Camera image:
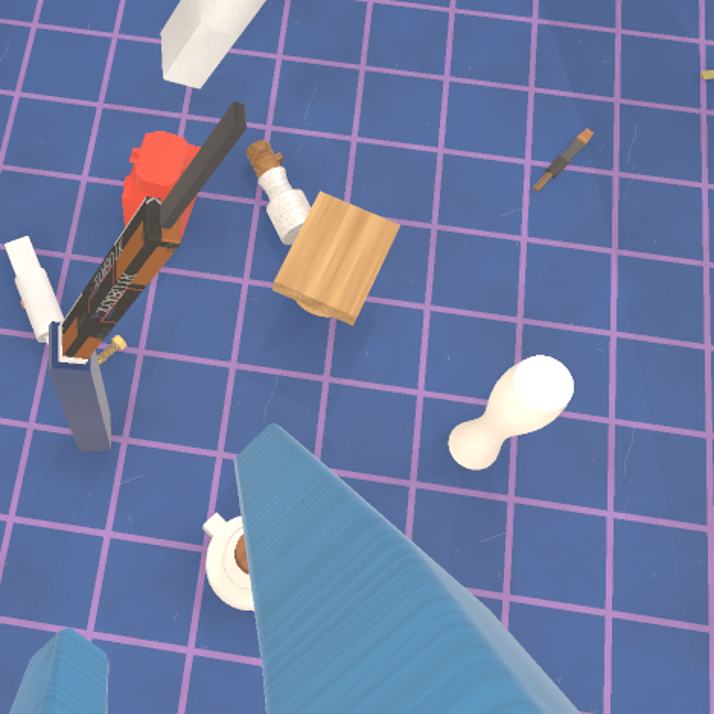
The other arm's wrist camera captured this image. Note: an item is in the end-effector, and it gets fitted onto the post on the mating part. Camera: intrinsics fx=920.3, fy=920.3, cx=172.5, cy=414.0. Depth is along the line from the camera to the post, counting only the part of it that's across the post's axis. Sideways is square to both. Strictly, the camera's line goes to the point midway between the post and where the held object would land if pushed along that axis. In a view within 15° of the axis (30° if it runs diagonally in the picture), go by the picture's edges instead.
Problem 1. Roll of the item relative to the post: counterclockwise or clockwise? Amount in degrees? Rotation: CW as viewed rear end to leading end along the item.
0 degrees

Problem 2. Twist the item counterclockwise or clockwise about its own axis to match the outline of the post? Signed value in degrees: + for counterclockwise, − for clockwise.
0

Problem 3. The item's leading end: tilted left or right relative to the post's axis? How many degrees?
left, 3 degrees

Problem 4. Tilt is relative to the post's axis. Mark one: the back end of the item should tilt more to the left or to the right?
left

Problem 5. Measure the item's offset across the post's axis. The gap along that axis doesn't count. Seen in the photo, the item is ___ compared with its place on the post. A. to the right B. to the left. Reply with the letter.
B

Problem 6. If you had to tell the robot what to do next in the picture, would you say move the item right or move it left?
I'd say move it right.

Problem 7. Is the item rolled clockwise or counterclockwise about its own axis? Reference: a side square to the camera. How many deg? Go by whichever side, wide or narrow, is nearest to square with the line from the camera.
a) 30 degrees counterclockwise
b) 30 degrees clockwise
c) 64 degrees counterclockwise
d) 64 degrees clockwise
a

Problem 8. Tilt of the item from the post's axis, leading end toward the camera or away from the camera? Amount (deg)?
toward, 2 degrees

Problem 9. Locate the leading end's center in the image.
(180, 60)

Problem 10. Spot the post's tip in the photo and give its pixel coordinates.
(241, 112)

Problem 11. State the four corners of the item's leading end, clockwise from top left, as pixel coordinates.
(160, 31), (197, 41), (200, 90), (162, 80)

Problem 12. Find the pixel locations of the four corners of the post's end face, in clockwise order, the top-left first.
(238, 102), (243, 103), (245, 122), (239, 121)

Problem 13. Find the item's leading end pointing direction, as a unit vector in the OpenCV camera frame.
[-0.42, 0.29, 0.86]

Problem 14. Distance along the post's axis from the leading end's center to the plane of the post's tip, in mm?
1.8 mm

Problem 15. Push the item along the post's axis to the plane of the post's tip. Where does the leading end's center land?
(177, 65)
